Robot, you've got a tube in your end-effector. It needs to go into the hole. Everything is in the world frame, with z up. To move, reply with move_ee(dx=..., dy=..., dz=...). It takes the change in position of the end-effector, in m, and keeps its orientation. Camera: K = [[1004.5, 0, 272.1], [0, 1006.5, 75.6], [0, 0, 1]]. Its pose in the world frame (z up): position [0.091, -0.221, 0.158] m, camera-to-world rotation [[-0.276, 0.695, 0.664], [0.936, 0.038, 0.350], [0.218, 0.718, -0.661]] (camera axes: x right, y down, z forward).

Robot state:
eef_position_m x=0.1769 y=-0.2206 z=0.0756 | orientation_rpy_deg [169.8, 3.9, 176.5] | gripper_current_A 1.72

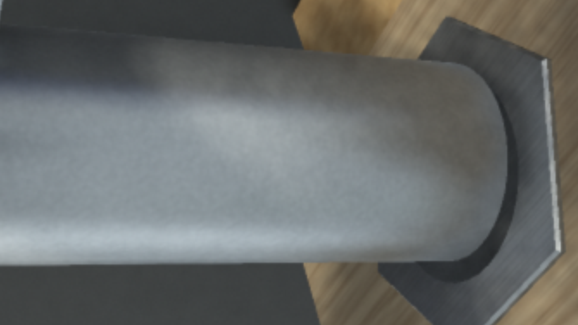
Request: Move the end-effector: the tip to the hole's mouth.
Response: move_ee(dx=0.0024, dy=0.0016, dz=0.0009)
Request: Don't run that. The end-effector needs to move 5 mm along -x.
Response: move_ee(dx=-0.0050, dy=0.0000, dz=0.0000)
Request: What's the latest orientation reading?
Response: [169.8, 3.9, 176.5]
